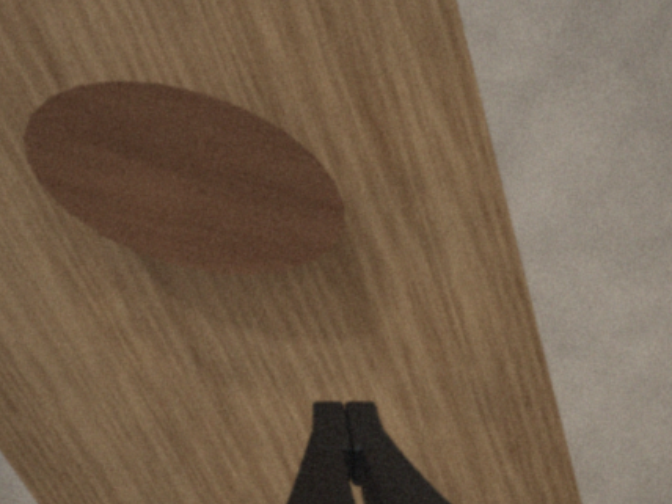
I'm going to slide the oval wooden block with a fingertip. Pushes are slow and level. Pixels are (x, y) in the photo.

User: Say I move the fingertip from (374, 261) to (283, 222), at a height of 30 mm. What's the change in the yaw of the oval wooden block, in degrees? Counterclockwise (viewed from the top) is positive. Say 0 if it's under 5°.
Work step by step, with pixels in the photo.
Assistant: In the photo, it goes mostly left.
The center of mass is at (197, 183). Projected to the push's height, it's at (192, 183).
The push's line passes through the center of mass.
Pushing left, through the center of mass, slides it with almost no turn.
Answer: 0
